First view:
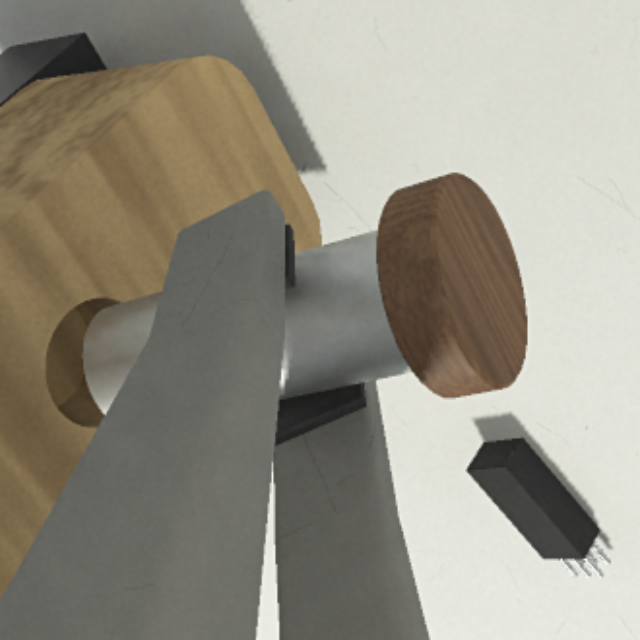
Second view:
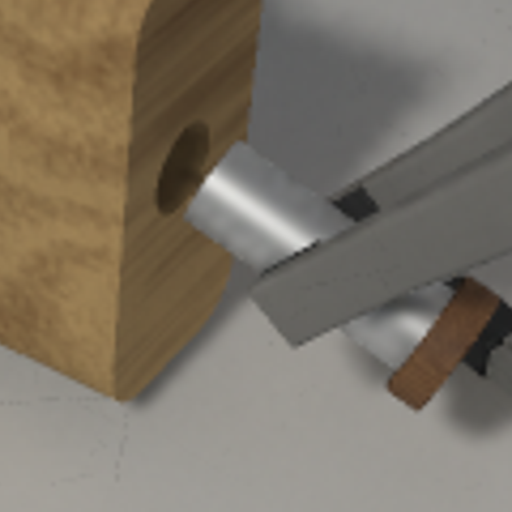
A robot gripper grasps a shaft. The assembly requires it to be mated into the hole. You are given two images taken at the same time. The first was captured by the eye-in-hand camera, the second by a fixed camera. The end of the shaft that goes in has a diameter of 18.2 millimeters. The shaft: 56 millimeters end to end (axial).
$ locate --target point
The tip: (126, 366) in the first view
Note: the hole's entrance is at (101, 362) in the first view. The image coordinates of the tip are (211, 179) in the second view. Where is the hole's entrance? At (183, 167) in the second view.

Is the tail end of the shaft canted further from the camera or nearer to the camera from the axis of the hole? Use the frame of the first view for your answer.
Further
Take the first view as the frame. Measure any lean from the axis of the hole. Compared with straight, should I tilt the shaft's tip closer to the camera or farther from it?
Farther from the camera.
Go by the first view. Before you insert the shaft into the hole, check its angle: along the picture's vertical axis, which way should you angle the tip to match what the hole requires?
Up
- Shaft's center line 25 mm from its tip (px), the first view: (268, 332)
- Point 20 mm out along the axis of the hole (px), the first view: (188, 377)
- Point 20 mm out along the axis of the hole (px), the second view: (275, 206)
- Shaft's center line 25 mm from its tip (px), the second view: (320, 257)
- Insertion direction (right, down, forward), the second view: [-0.82, -0.37, 0.44]
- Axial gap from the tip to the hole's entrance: 6.3 mm
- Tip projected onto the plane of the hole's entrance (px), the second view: (183, 167)
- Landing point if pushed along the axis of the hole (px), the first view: (100, 362)
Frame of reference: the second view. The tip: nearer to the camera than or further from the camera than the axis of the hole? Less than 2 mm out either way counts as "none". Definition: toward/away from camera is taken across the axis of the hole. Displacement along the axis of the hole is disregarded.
none
